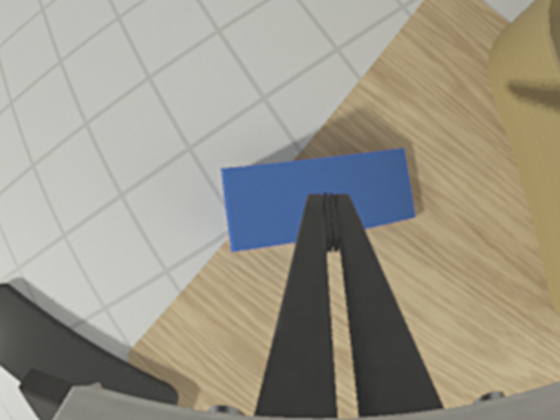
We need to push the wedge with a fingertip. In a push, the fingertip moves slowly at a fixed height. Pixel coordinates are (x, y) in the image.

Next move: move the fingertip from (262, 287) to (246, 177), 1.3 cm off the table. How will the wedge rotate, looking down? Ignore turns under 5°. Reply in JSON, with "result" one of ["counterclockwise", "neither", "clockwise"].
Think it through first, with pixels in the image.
In the image, it goes mostly up.
The center of mass is at (299, 200).
The push's line passes left of the center of mass.
Pushing up, left of the center of mass, turns it clockwise.
Answer: {"result": "clockwise"}
